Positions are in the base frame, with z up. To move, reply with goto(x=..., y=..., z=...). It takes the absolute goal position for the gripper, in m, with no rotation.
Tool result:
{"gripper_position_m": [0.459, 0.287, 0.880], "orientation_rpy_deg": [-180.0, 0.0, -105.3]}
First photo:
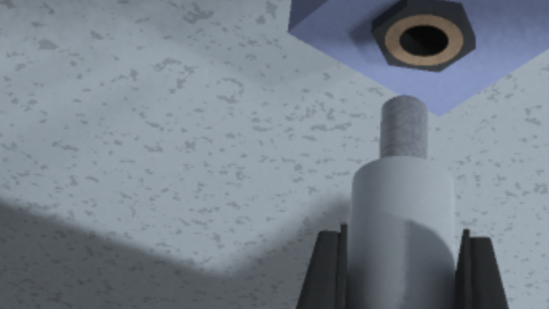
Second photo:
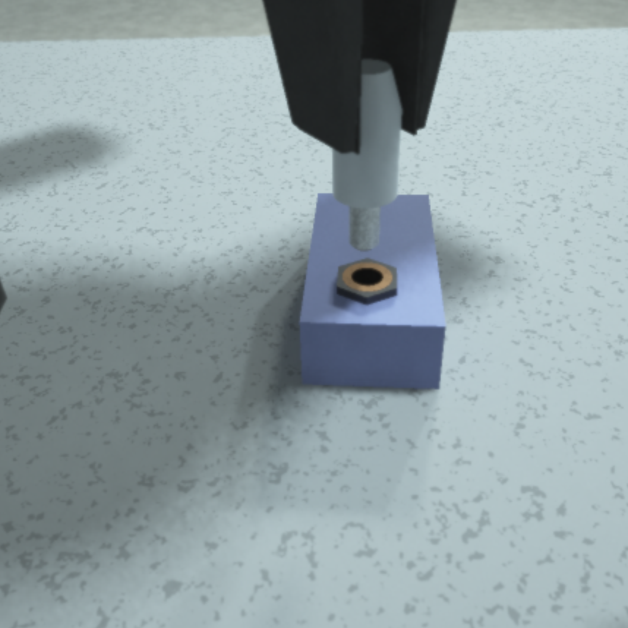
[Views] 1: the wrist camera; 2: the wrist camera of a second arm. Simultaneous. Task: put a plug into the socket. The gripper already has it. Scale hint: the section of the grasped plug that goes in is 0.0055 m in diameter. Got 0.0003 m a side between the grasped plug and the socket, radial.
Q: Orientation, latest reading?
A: [-180.0, 0.0, -105.3]

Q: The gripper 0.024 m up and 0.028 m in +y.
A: goto(x=0.459, y=0.315, z=0.904)

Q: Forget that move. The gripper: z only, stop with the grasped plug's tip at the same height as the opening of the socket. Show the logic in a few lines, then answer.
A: Now at [0.459, 0.287, 0.880]
Move by [0.000, 0.000, -0.009]
x: 0.459 + 0.000 = 0.459
y: 0.287 + 0.000 = 0.287
z: 0.880 - 0.009 = 0.871
Answer: goto(x=0.459, y=0.287, z=0.871)
